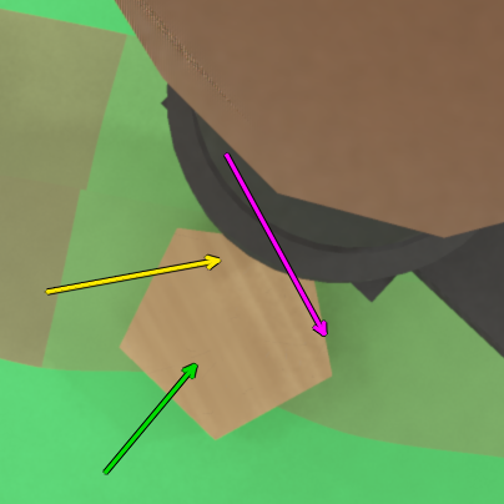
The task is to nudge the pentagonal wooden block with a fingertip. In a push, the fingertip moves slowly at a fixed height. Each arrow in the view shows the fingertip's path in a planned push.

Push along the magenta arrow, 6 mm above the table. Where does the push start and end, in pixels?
From (226, 155) to (324, 333)

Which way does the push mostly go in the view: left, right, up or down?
down

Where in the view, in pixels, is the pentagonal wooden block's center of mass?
(231, 325)

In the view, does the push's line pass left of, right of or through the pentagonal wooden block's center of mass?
Right of it

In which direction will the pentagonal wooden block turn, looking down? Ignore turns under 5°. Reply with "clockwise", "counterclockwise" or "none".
clockwise
